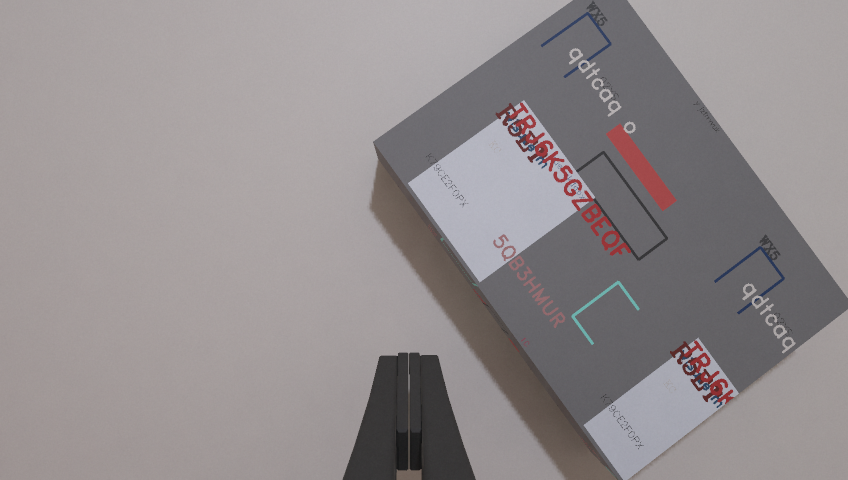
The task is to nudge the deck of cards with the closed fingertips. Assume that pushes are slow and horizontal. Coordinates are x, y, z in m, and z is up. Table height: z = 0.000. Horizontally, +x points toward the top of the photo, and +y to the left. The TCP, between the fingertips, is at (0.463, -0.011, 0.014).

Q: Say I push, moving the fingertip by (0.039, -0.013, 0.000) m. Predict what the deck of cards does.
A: It slides, and turns clockwise by about 20° (seen from above).
